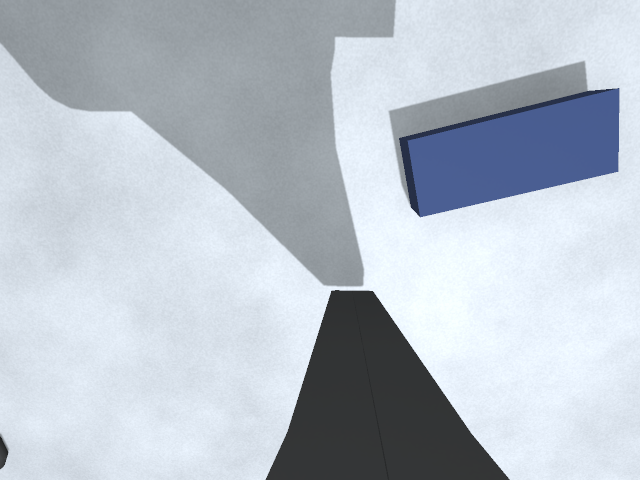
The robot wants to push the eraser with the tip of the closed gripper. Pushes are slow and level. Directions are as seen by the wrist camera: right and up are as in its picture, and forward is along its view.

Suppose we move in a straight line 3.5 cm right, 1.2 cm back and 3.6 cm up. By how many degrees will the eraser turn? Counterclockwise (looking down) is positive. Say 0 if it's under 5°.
-14
